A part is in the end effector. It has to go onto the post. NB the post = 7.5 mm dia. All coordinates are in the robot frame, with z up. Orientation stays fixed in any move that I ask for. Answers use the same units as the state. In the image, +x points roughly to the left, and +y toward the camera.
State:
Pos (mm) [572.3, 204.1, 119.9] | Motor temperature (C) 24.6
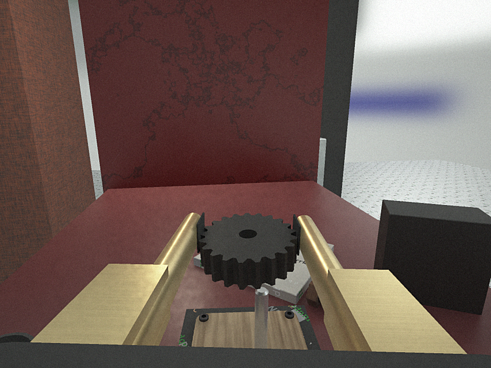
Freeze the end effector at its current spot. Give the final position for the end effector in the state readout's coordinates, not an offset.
[572.3, 204.1, 119.9]
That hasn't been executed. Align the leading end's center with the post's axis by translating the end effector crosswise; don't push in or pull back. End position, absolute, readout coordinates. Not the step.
[565.1, 202.2, 119.9]
